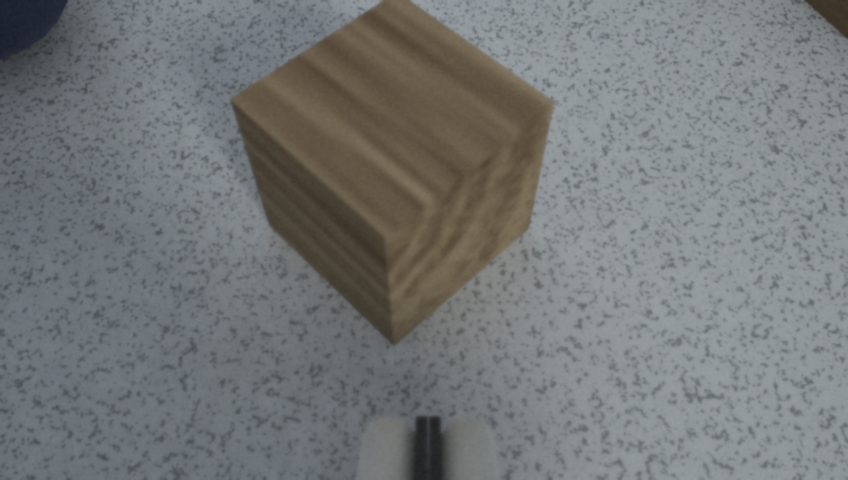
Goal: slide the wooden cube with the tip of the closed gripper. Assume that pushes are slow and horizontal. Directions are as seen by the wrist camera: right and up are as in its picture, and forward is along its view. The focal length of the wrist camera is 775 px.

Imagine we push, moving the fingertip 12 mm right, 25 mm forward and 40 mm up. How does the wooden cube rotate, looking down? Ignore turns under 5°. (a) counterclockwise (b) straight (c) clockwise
a
